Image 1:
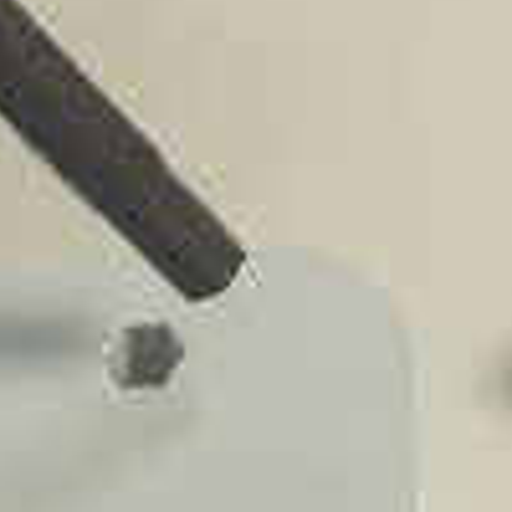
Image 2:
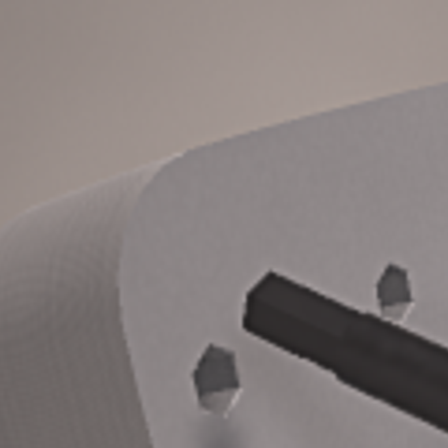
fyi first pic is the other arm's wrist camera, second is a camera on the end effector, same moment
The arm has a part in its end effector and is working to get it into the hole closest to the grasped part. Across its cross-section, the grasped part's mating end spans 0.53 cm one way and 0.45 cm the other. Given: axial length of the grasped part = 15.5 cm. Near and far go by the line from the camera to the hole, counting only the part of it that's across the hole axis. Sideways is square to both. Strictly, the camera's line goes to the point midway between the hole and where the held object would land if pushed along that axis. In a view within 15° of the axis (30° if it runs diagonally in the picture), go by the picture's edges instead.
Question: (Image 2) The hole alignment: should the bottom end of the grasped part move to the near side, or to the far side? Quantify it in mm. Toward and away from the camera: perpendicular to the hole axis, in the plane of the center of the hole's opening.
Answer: far side, 1.4 mm
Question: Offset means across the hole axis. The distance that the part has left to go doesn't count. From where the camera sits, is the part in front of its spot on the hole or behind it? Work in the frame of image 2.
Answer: in front
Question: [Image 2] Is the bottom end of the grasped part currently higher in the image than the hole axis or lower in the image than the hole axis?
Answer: higher
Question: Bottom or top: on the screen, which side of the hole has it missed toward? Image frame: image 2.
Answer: top
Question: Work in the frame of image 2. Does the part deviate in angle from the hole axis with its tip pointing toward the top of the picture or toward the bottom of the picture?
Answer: up
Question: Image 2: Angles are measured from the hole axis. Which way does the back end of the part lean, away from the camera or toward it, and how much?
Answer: Away from the camera, 4 degrees.
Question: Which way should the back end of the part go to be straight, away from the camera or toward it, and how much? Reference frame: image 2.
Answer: Toward the camera, 4 degrees.
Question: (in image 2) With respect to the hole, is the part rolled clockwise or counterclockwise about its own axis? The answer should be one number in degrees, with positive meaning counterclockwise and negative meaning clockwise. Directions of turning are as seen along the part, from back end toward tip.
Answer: -4
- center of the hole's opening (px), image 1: [141, 354]
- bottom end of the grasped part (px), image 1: [214, 270]
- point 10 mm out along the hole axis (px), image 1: [127, 256]
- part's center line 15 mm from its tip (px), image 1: [82, 135]
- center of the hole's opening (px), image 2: [217, 380]
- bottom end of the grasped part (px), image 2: [261, 302]
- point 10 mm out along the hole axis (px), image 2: [303, 364]
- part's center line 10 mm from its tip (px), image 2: [356, 347]
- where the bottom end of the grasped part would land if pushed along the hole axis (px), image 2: [198, 317]
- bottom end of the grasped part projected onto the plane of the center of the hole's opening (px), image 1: [222, 342]
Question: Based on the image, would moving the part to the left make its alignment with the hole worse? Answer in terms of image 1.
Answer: No
